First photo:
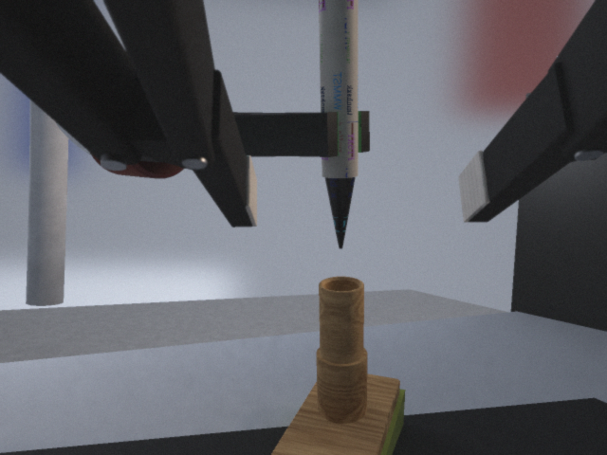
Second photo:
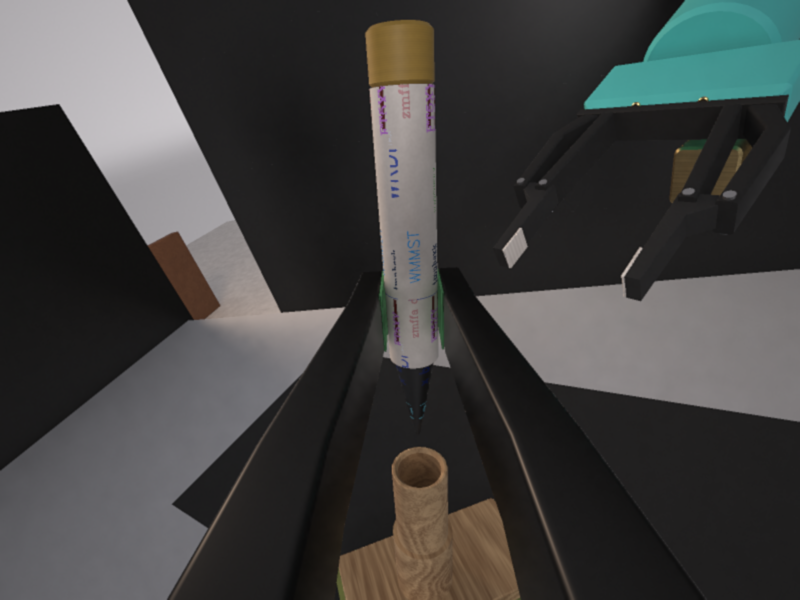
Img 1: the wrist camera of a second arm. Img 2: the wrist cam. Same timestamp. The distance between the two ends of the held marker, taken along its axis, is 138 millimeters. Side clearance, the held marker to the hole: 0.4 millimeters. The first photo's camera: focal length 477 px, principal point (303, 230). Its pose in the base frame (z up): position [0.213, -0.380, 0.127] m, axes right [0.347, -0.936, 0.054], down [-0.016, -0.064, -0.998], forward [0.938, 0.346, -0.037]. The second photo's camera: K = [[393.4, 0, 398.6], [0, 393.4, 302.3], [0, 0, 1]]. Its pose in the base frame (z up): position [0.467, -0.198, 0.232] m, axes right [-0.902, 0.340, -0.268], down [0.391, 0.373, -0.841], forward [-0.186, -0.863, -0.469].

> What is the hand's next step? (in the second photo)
It's lined up and straight, so guide it straight in.
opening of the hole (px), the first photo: (341, 283)
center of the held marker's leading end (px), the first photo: (340, 248)
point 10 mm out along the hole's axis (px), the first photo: (341, 265)
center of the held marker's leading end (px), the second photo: (417, 433)
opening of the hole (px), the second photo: (419, 467)
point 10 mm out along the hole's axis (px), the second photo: (418, 449)
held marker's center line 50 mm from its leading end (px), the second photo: (412, 324)
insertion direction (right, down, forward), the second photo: [0.06, 0.91, 0.42]
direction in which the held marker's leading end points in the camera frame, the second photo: [0.05, 0.91, 0.42]
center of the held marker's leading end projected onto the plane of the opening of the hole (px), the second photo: (419, 467)
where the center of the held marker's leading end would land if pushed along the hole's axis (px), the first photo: (341, 283)
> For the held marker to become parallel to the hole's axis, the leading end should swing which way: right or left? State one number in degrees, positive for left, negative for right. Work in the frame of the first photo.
0
